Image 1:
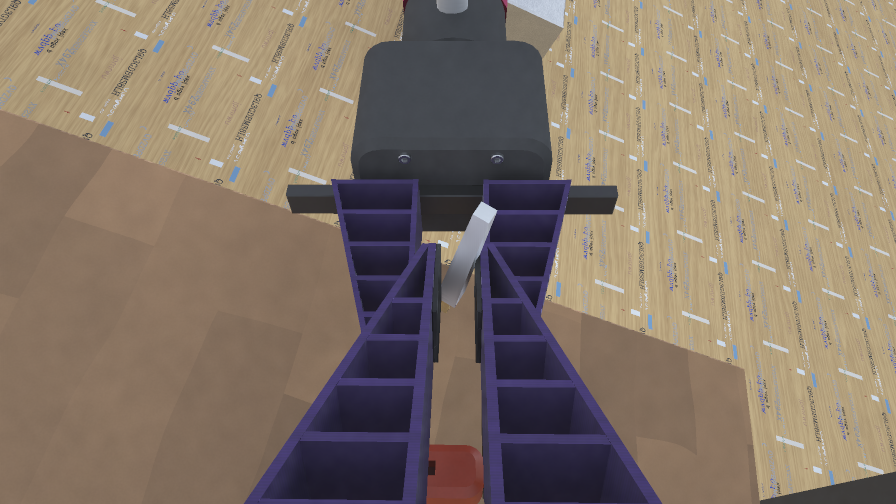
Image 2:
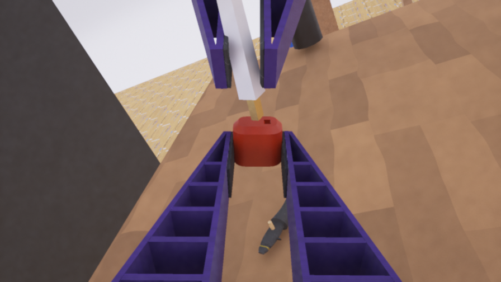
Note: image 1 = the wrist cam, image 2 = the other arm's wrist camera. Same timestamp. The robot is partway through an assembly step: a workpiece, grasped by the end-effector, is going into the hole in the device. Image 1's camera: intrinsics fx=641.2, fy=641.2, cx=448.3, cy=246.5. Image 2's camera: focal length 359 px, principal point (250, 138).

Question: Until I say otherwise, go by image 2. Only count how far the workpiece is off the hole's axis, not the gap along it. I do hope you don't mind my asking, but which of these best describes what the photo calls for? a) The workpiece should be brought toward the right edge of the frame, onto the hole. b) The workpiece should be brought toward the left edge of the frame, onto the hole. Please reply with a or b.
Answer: a

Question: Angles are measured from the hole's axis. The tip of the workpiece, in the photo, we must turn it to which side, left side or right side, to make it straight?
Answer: left

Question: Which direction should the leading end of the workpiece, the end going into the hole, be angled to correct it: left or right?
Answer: left

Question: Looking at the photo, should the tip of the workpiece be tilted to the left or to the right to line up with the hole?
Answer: To the left.

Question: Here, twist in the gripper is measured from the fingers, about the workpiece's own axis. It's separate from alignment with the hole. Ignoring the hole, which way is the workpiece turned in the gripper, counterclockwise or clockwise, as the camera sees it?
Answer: It's turned clockwise in the gripper.

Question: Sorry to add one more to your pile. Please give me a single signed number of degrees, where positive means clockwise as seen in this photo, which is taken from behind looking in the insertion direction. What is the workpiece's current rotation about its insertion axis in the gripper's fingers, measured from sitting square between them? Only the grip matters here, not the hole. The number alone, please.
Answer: 28

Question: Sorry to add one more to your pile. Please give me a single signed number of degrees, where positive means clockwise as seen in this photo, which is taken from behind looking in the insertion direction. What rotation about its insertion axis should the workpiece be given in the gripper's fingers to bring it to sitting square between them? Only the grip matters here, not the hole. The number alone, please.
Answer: -28

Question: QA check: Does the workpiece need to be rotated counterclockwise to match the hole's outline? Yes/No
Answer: Yes

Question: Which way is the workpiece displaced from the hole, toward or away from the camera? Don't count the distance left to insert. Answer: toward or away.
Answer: toward
